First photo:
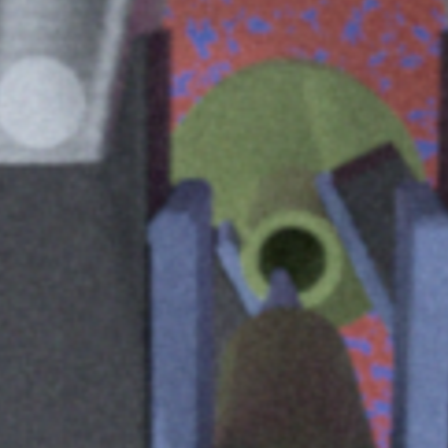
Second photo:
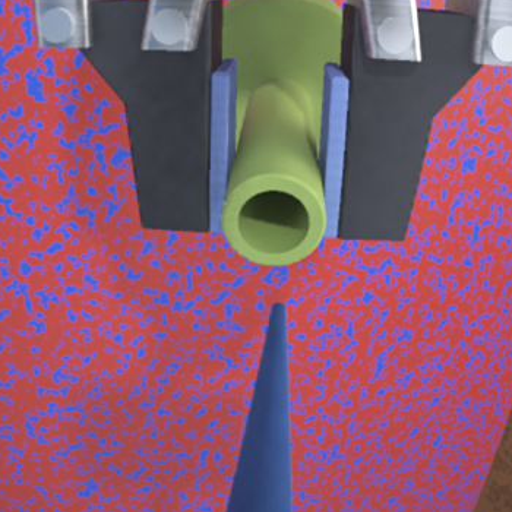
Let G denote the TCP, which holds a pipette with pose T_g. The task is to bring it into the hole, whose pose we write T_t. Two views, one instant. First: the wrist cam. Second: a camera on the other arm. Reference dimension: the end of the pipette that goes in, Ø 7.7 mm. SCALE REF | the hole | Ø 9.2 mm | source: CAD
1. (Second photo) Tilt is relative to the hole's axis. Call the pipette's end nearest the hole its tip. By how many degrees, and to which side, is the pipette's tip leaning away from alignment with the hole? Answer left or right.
2 degrees, right
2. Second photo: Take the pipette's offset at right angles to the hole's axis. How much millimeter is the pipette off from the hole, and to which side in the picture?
1 mm to the right
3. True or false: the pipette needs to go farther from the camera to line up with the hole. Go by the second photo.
False
